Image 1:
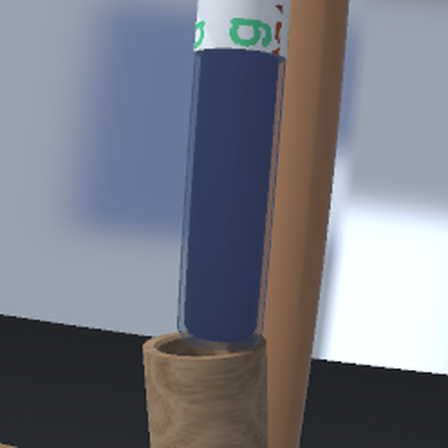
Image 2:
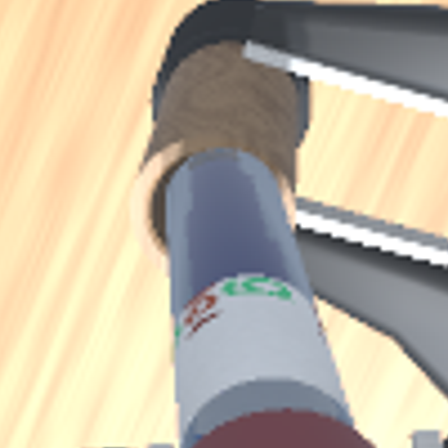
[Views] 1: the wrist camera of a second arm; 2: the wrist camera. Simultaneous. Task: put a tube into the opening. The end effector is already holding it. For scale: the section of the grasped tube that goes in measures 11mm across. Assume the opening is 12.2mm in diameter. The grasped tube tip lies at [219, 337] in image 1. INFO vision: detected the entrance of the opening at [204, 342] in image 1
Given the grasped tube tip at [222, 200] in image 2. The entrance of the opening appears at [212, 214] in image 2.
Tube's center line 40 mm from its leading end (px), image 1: [243, 16]
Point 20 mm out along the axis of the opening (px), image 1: [198, 185]
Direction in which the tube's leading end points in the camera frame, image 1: [-0.08, 0.96, 0.27]
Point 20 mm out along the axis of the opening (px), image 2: [196, 306]
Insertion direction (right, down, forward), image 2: [-0.03, -0.18, 0.98]
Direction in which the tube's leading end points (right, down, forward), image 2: [-0.14, -0.11, 0.98]
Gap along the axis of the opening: 0.8 mm
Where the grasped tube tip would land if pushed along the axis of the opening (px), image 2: [223, 197]
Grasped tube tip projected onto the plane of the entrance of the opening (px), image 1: [219, 343]
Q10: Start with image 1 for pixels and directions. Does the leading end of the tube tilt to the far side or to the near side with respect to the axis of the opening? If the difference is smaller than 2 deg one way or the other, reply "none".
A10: Far side
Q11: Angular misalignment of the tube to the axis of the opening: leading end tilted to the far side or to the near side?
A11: Far side
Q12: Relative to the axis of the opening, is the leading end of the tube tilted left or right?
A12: Left
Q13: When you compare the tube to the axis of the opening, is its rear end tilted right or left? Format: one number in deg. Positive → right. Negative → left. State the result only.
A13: +5.8
